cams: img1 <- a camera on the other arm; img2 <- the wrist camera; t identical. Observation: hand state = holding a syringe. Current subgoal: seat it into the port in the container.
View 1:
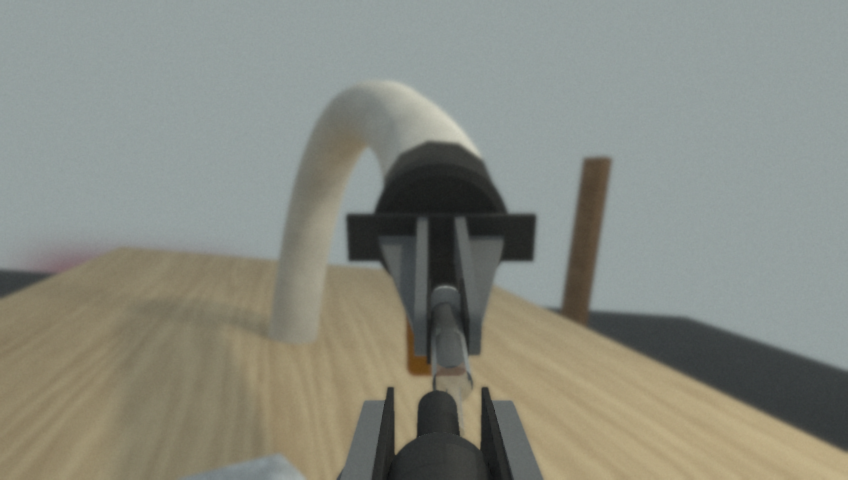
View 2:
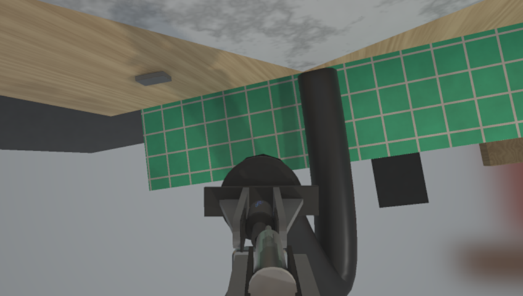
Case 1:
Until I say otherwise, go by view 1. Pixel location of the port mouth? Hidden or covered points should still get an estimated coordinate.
(437, 408)
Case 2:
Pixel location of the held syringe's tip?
(457, 432)
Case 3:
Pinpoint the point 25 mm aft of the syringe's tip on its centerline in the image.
(452, 379)
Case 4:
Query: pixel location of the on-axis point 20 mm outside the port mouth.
(435, 367)
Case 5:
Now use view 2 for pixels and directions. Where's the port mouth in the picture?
(259, 240)
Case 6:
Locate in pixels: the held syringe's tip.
(268, 228)
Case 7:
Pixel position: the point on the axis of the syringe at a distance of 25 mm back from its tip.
(269, 244)
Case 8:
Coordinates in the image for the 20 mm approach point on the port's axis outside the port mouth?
(258, 254)
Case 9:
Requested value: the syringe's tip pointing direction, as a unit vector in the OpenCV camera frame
[0.00, 0.00, 1.00]
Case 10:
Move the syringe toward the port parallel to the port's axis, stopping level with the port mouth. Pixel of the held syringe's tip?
(268, 227)
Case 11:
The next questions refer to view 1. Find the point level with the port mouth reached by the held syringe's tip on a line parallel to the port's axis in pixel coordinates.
(458, 435)
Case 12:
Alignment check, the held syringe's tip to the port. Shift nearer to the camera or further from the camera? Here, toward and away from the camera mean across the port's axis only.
nearer
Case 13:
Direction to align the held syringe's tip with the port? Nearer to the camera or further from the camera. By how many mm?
nearer, 6 mm
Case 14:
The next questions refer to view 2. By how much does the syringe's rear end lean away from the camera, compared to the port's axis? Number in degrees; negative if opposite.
0
